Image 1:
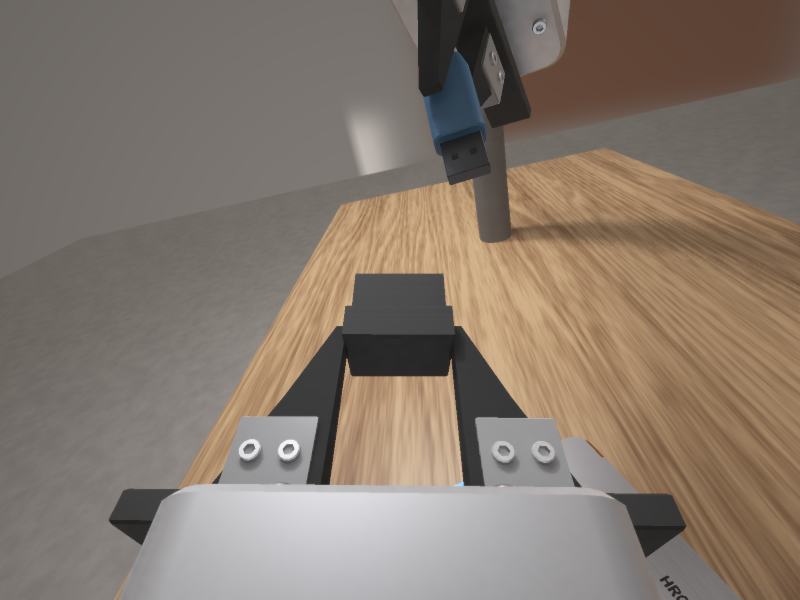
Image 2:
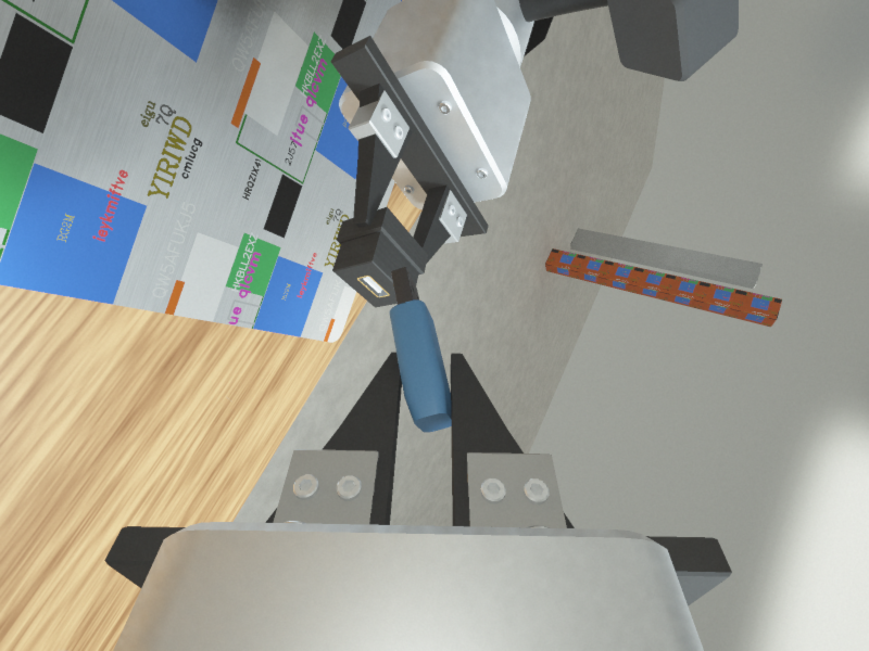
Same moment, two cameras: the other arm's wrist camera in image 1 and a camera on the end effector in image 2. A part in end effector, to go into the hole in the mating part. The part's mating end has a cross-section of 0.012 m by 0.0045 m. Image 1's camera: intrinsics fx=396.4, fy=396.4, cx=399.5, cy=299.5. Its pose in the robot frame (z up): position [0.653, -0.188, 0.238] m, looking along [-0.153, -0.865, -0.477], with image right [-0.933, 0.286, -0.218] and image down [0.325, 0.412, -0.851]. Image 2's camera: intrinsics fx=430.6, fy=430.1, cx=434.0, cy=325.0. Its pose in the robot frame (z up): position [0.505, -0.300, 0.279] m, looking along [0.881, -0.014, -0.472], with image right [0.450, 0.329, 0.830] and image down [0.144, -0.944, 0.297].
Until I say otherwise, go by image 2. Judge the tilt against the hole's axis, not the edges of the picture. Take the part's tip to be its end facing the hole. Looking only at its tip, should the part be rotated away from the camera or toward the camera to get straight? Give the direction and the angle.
Toward the camera, 6°
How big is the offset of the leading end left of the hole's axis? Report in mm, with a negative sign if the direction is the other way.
-9.0
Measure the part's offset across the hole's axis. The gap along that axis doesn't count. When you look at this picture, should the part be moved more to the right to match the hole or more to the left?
left
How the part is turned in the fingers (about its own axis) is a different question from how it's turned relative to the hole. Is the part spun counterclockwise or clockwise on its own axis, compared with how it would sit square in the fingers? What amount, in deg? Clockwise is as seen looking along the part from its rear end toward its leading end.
13° counterclockwise
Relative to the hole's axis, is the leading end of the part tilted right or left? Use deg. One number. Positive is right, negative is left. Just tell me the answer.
-20
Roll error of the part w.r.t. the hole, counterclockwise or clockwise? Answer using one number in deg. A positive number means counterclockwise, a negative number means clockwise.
-17
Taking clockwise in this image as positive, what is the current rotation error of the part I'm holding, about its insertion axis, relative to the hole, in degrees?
+17°
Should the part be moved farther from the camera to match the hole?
Yes
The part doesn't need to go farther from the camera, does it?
Yes, it does.
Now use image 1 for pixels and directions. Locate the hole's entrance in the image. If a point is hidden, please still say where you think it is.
(399, 292)
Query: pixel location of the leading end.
(469, 175)
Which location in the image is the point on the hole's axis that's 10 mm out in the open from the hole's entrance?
(400, 269)
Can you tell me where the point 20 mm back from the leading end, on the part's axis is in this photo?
(455, 120)
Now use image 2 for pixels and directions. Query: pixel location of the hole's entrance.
(373, 286)
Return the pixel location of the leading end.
(404, 280)
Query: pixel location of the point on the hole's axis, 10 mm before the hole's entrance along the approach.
(367, 309)
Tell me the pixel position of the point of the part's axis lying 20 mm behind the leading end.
(417, 341)
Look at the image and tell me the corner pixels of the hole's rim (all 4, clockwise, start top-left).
(358, 278), (368, 276), (388, 294), (378, 296)
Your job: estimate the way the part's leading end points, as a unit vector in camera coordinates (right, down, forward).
[-0.20, -0.85, 0.49]
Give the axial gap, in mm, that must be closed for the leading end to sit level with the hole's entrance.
16.9 mm
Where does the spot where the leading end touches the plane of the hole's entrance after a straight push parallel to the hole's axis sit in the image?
(414, 234)
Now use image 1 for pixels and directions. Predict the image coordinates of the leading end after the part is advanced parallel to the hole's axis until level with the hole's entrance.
(476, 213)
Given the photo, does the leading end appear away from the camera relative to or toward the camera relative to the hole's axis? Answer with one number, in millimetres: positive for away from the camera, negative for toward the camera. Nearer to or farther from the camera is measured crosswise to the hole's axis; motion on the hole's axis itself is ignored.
-28.8
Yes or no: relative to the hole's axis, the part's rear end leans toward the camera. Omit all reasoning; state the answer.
yes
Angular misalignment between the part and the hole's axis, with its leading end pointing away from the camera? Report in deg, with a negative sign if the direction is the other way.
19
